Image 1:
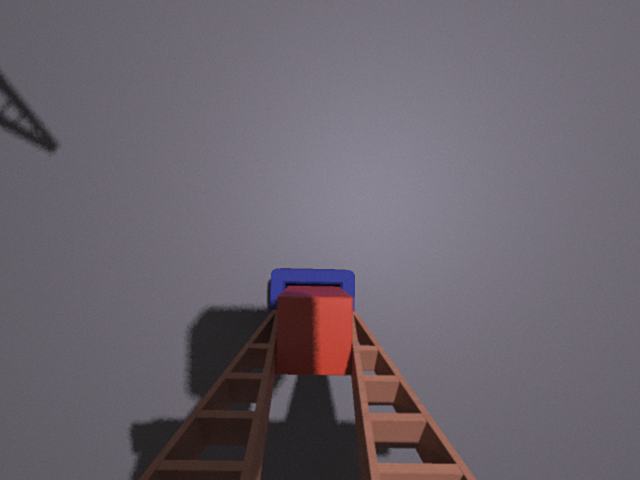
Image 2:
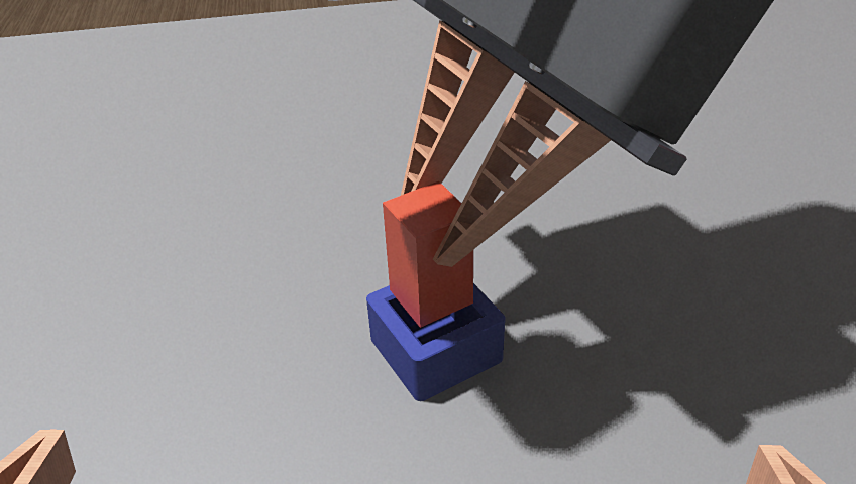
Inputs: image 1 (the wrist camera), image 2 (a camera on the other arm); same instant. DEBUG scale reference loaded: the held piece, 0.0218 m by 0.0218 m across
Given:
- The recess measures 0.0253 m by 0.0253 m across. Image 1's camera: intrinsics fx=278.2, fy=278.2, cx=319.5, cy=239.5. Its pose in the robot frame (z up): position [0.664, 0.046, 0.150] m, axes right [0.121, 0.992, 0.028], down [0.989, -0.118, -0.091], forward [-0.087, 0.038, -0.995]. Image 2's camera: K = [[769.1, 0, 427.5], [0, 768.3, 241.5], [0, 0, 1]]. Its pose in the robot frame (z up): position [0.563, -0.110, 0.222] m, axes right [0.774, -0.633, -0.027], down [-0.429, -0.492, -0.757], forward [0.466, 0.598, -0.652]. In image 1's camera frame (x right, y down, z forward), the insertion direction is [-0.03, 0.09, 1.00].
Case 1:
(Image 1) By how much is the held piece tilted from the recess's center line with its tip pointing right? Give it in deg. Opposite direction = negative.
0
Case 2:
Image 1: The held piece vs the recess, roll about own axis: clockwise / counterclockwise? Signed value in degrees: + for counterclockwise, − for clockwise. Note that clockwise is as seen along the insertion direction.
0
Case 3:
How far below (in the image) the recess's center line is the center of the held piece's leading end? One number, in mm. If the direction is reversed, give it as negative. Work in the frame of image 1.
-1.0
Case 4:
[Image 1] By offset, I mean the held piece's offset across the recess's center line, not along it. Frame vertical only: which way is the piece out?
Toward the top
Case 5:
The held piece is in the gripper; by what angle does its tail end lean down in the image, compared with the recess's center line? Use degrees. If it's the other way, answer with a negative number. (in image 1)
0
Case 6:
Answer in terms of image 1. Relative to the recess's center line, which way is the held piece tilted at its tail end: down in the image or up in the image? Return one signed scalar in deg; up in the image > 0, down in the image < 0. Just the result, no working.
0
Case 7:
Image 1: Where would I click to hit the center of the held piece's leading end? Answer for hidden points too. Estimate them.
(313, 311)
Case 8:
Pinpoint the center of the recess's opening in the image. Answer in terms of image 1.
(312, 312)
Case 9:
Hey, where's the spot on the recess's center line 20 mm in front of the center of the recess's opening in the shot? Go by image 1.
(312, 321)
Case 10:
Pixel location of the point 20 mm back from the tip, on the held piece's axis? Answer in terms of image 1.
(314, 321)
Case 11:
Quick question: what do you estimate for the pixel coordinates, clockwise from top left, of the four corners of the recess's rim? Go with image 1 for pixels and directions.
(284, 283), (340, 284), (339, 341), (282, 340)
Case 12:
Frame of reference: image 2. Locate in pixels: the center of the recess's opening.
(434, 306)
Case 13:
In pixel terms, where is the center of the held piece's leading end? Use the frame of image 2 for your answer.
(431, 297)
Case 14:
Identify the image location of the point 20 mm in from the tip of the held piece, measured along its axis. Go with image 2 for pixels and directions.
(429, 255)
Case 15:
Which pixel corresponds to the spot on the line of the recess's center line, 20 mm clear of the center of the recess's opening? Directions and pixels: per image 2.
(433, 266)
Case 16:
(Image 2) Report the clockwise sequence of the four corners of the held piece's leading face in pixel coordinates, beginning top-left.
(391, 291), (440, 269), (471, 303), (420, 327)
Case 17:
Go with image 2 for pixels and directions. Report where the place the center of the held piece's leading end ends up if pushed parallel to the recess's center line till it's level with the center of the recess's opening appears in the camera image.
(431, 306)
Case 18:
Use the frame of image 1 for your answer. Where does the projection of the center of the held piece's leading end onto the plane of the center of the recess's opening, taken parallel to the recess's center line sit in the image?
(313, 310)
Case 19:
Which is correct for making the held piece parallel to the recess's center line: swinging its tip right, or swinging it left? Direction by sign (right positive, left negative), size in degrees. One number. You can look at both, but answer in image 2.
0
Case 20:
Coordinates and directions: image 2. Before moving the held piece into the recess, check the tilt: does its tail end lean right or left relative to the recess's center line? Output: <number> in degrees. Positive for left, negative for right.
0
